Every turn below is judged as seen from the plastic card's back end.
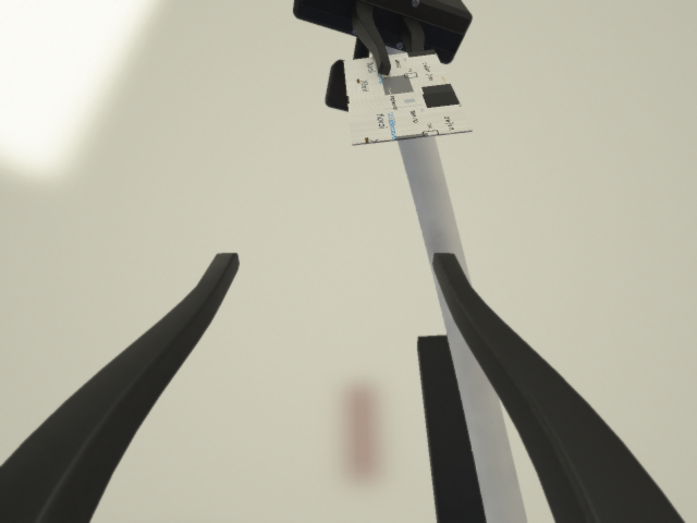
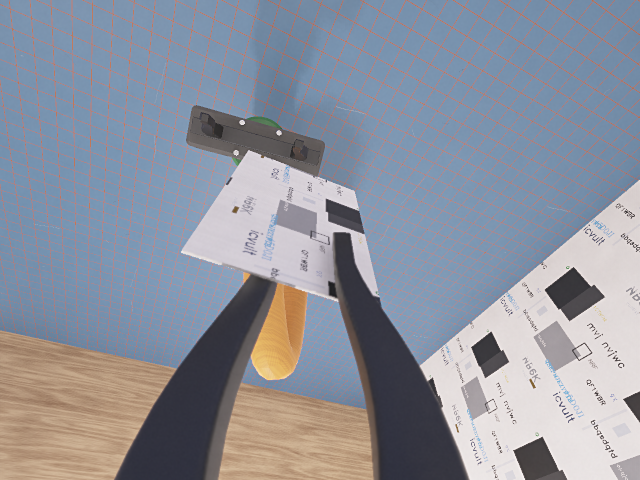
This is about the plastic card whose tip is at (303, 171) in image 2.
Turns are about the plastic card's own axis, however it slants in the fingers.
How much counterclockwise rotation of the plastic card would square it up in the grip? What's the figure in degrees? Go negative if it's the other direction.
22
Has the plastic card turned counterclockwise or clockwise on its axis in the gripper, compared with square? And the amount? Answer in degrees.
22° clockwise
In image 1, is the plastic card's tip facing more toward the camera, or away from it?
toward
